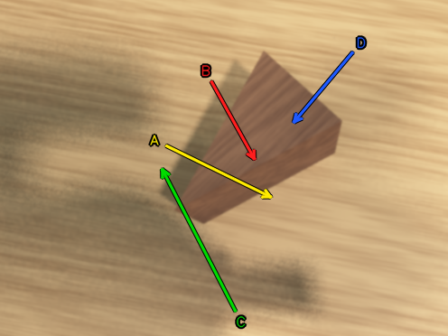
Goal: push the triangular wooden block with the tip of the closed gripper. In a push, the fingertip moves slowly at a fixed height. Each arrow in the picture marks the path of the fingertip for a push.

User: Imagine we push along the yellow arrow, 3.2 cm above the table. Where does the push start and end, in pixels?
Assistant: From [166, 145] to [270, 196]

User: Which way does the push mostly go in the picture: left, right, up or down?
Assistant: right

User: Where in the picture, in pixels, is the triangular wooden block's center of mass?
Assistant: [266, 142]

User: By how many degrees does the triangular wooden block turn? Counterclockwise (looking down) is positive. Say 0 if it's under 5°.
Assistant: 55
